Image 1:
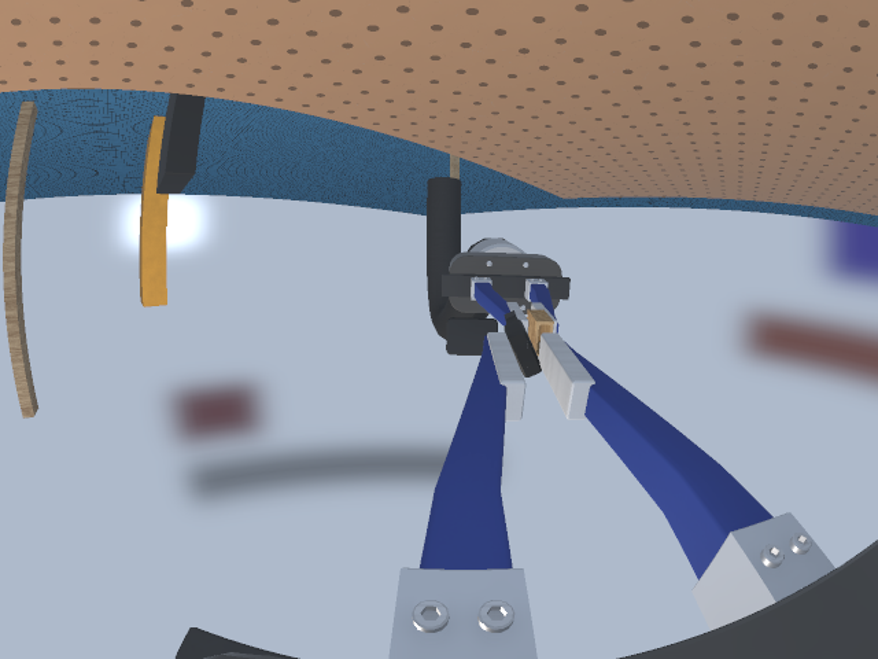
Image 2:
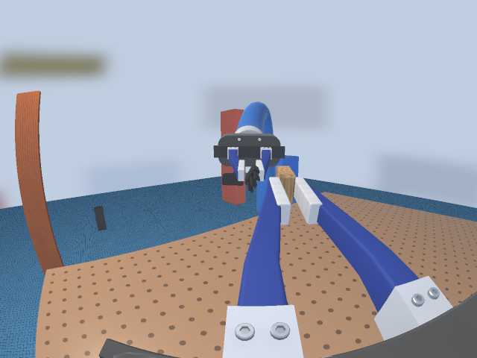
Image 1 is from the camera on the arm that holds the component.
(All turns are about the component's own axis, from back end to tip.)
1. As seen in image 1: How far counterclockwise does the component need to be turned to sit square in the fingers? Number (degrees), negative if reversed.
-28.2

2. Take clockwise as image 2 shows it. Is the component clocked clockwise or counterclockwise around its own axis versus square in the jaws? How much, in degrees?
Clockwise, 28.2°
